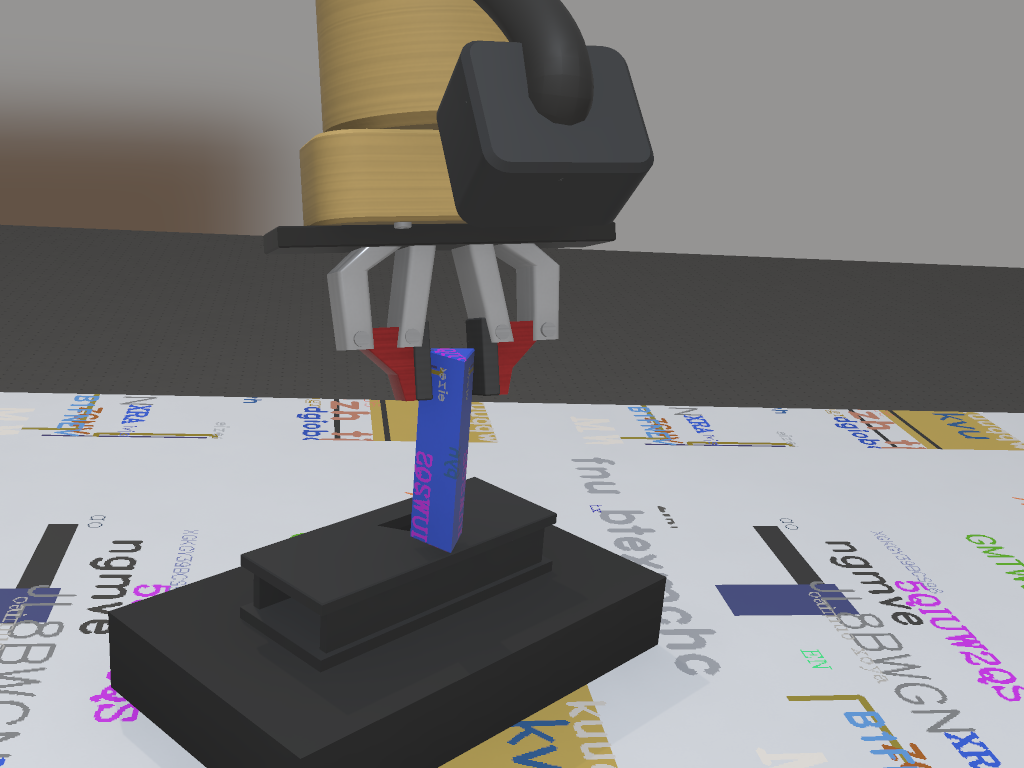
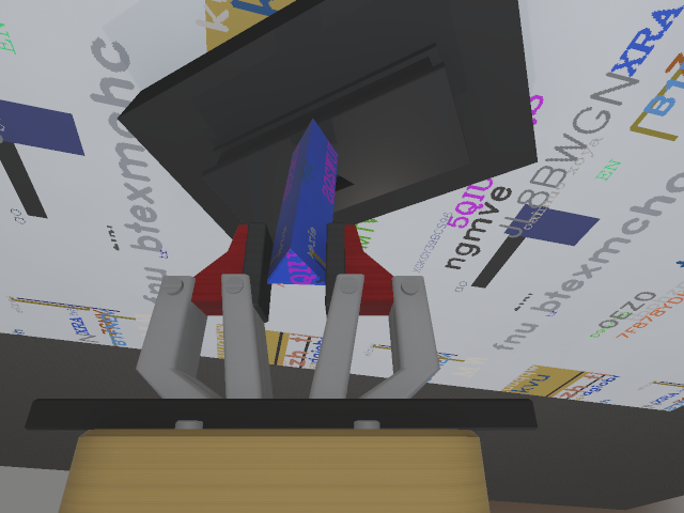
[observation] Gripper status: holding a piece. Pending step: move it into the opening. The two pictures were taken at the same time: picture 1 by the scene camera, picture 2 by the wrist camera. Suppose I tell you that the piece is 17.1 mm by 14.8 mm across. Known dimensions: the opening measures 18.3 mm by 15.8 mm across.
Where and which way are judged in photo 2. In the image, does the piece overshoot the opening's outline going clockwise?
Yes.
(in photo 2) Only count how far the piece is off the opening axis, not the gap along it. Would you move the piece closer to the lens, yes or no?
No
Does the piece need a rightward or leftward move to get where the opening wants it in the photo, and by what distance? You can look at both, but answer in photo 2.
Rightward, 6.9 mm
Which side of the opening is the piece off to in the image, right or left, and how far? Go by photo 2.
Left, 6.9 mm
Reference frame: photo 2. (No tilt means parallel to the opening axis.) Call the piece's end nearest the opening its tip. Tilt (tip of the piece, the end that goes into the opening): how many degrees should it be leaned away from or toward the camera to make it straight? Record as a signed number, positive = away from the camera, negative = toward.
3°
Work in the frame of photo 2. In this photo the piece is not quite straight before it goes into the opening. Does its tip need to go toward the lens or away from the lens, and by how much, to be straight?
Away from the lens, 3°
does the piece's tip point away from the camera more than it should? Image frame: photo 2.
no
